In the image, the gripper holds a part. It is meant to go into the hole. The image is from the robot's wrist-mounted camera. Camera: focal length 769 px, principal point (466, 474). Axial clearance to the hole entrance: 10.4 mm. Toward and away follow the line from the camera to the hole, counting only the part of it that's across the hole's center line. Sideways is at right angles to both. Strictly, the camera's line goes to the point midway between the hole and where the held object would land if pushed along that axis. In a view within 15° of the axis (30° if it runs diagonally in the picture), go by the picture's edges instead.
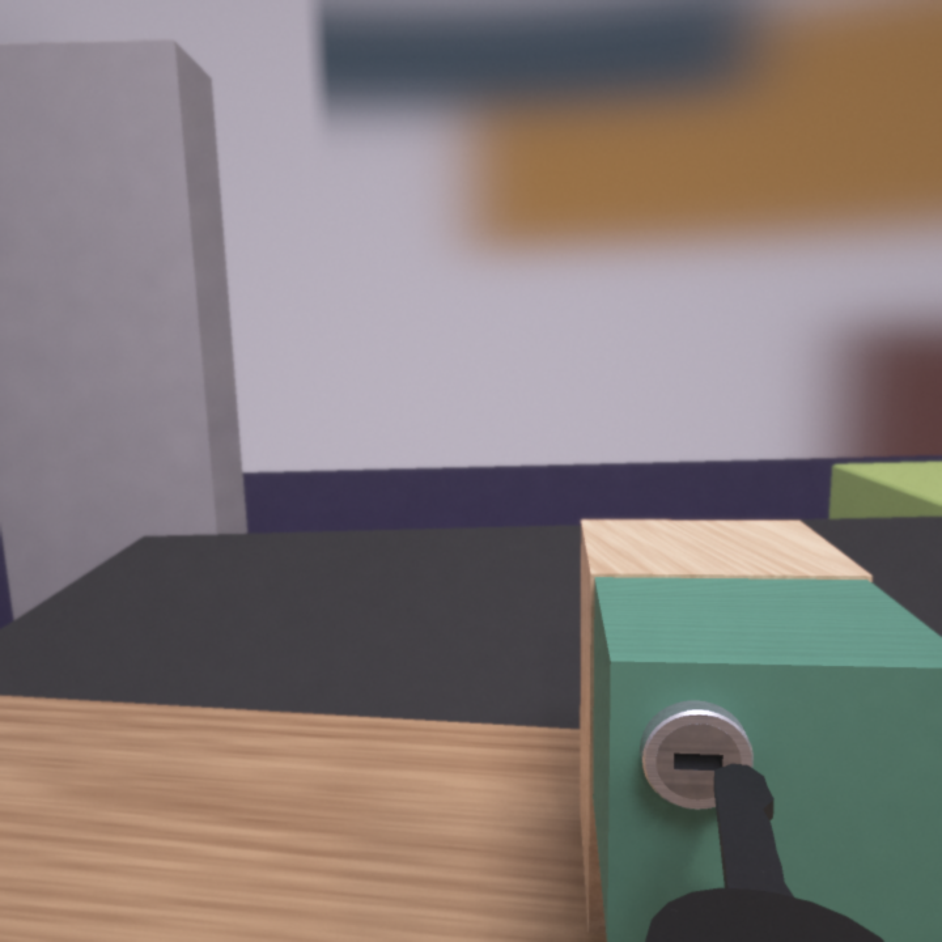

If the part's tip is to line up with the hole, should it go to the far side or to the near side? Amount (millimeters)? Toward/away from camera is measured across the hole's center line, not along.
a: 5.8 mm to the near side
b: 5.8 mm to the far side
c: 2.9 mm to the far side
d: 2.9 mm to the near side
c
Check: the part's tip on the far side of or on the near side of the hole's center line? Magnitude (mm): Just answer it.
Near side, 2.9 mm
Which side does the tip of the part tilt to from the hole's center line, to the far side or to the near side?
Far side
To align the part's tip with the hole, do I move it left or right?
Left
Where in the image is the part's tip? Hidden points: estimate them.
(739, 772)
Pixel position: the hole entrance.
(698, 762)
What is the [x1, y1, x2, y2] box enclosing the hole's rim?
[673, 752, 723, 771]
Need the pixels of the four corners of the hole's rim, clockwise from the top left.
(673, 752), (723, 754), (722, 771), (673, 769)
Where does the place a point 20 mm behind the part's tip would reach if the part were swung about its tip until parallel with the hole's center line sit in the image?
(779, 864)
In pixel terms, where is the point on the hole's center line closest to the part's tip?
(711, 799)
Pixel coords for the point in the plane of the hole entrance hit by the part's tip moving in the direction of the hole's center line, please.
(724, 736)
